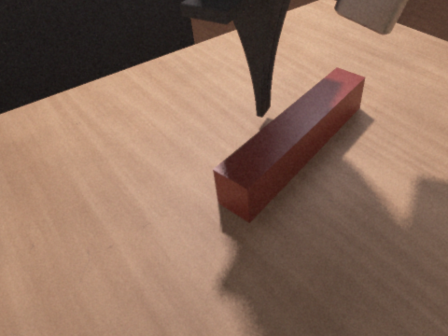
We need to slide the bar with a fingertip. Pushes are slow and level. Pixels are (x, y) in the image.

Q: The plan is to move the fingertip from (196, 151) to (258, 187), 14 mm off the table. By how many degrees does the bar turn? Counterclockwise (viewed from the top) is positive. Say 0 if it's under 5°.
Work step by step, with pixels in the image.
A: In the image, it goes mostly right.
The center of mass is at (300, 132).
The push's line passes below the center of mass.
Pushing right, below the center of mass, turns it counterclockwise.
Answer: 15
